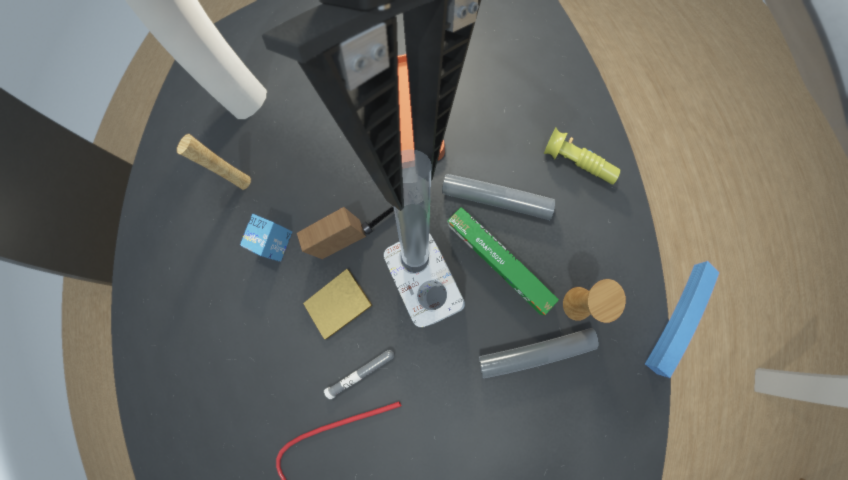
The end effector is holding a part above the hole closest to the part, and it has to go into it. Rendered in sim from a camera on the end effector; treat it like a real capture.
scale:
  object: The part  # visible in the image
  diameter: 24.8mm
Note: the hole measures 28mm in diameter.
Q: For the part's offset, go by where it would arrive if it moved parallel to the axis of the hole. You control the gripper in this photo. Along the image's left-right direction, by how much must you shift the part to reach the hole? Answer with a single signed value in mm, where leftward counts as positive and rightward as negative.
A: +1.6 mm
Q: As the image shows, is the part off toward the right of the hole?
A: Yes
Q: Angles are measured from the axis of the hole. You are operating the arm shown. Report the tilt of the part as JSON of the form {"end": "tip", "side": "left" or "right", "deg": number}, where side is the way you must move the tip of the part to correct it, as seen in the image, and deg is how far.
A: {"end": "tip", "side": "right", "deg": 9}
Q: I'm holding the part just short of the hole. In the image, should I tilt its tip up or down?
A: Up
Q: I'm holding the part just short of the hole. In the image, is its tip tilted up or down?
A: Down
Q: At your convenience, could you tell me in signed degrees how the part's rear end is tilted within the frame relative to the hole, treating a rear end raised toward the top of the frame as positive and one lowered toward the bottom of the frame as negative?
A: +12°
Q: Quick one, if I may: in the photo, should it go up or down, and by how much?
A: Down, 1.9 mm
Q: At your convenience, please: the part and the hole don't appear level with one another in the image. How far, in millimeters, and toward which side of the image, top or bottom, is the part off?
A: Toward the top, 1.9 mm
